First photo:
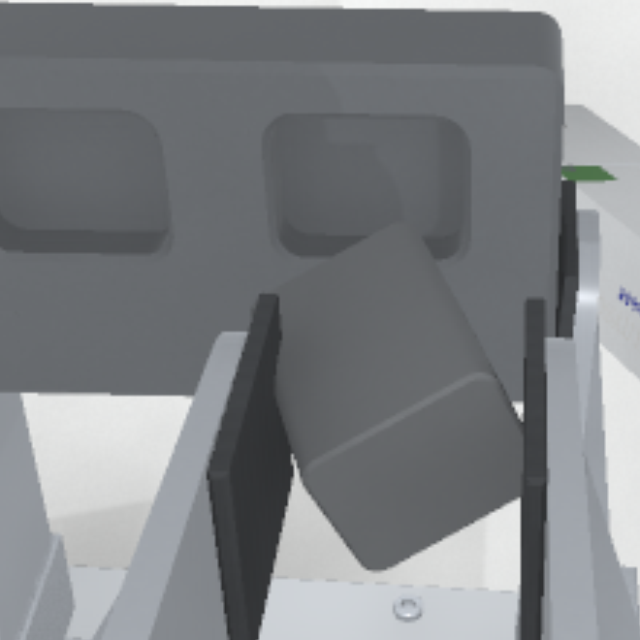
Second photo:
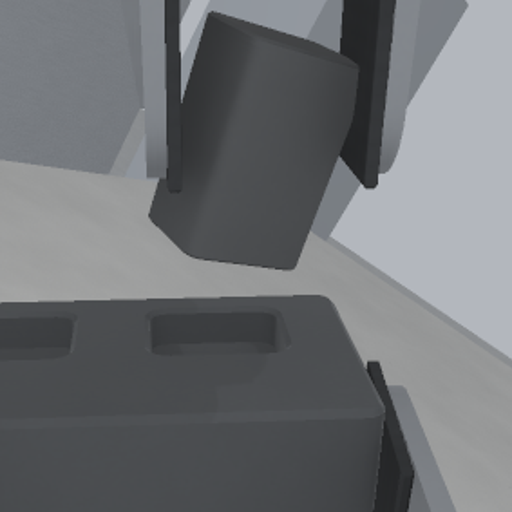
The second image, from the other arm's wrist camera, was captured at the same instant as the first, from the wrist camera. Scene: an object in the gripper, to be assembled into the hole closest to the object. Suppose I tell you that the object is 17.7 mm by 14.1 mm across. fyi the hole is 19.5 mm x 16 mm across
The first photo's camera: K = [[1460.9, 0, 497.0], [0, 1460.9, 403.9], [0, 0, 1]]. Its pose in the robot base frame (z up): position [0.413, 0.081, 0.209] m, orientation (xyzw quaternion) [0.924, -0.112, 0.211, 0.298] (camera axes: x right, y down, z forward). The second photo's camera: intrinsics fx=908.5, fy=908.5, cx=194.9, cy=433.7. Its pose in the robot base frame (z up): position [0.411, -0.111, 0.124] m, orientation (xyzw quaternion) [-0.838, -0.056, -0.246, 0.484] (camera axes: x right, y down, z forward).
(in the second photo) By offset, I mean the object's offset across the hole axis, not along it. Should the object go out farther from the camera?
Yes
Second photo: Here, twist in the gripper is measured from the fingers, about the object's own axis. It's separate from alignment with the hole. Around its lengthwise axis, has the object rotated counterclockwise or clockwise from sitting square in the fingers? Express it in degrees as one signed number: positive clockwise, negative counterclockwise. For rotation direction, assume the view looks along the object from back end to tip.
-24
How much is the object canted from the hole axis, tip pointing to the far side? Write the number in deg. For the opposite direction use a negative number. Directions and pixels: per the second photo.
-1
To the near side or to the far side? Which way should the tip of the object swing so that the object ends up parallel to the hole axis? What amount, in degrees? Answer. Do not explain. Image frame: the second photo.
Far side, 1°
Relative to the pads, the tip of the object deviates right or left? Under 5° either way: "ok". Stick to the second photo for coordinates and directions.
Left
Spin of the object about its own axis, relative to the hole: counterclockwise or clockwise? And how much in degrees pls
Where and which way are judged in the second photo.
Counterclockwise, 24°
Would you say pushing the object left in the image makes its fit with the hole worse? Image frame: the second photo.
No
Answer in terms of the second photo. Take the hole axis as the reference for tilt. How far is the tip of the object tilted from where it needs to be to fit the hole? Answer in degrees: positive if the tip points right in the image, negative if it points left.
-18°
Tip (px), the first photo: (358,312)
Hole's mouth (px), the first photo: (368,193)
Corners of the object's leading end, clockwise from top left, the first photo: (241,304), (407,212), (468,320), (312,406)
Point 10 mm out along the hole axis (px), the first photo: (358,241)
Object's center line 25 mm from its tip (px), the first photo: (423,466)
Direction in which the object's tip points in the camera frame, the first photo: [-0.29, -0.56, 0.78]
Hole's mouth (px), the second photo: (215,329)
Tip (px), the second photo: (221,243)
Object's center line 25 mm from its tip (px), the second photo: (286,53)
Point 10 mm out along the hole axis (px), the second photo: (216,264)
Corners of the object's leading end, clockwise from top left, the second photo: (142,214), (249,230), (299,273), (188,259)
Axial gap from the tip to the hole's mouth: 14.7 mm
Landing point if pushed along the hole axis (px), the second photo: (220,344)
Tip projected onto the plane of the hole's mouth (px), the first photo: (372,239)
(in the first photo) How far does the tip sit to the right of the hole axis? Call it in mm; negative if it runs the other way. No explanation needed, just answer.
+1.3
